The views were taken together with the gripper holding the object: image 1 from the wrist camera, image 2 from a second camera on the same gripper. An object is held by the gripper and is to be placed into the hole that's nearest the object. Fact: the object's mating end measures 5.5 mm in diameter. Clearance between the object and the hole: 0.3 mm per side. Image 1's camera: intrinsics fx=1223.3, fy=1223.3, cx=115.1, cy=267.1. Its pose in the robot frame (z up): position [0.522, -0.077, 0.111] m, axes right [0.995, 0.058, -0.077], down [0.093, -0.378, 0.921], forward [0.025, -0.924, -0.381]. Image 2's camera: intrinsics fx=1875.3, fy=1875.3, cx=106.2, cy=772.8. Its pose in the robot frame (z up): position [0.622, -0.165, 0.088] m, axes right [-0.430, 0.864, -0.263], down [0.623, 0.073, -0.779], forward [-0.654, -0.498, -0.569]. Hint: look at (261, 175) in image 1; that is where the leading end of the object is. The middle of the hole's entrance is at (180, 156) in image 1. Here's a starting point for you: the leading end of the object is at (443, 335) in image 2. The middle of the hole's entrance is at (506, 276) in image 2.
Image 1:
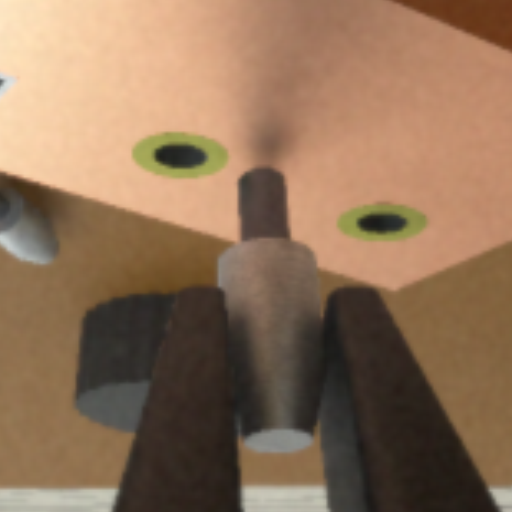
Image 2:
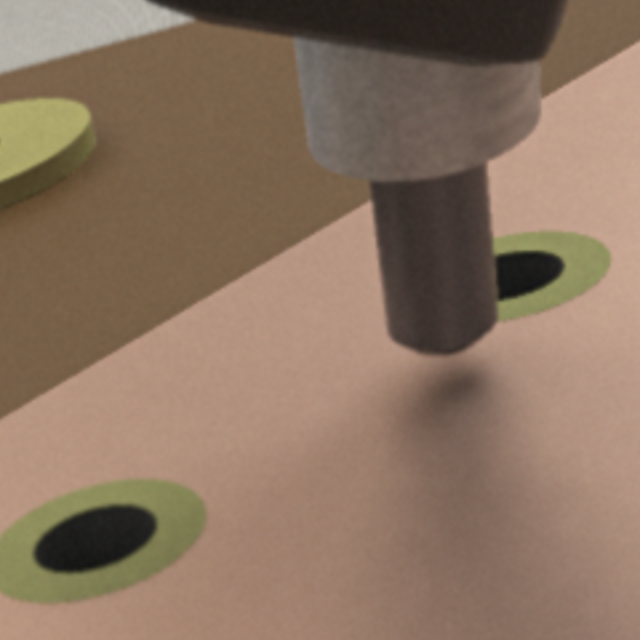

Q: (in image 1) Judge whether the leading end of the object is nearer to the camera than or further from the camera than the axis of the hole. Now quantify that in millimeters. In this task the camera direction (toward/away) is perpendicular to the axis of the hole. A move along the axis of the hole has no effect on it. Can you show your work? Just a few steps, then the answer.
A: Image 1: tip at (261, 175), hole at (180, 156)
Image 2: tip at (443, 335), hole at (506, 276)
Let g be the gap along the axis, d the offset away from image 1's camera, and s the offset to the right in image 1
s ≈ 9.1 mm
In image 1 it looks 1.6 mm out along the axis: 0.88 g + 0.47 d - 0.02 s = 1.6
In image 2 it looks -3.4 mm across the axis (right is positive): -0.97 d - 0.23 s = -3.4
Solving: g = 1.3 mm, d = 1.3 mm
Answer: Further, 1.3 mm
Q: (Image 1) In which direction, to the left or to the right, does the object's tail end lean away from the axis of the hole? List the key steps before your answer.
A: Tip at (261, 175)
30 mm back along its center line: (277, 428)
If it were straight, that would be at (251, 436)
The difference has a component of 24.4 px to the right
At about 9.91 px/mm, that's 24.4 / 9.91 = 2.5 mm
Its tail end leans asin(2.5 / 30) = 5° that way, so its tip points to the left
Answer: Right
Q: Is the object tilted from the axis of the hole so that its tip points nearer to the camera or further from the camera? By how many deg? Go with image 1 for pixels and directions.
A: Further, 5 degrees
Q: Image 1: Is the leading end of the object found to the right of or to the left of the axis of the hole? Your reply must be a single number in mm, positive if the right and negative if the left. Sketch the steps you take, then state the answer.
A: Tip at (261, 175), hole at (180, 156)
Gap along the axis ≈ 1.3 mm
Pushed straight in, it lands at (261, 164)
Its miss has a component of 81.5 px to the right
Scale that way ≈ 8.94 px/mm
Offset = 81.5 / 8.94 = 9.1 mm
Answer: +9.1
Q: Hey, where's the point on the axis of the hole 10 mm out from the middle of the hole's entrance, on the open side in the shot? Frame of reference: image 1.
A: (175, 237)
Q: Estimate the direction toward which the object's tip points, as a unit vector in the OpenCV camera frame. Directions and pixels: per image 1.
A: [0.00, -0.88, 0.47]
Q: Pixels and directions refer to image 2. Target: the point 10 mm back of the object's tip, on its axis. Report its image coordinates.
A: (425, 146)
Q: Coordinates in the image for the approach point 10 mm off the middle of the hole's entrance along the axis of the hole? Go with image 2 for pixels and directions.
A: (477, 91)
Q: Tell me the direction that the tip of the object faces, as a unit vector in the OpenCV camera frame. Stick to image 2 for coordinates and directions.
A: [0.20, 0.72, 0.66]
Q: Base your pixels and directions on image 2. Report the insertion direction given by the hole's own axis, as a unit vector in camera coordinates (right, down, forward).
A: [0.26, 0.78, 0.57]
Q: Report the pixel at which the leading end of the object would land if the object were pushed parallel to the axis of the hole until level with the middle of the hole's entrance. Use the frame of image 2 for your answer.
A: (447, 359)
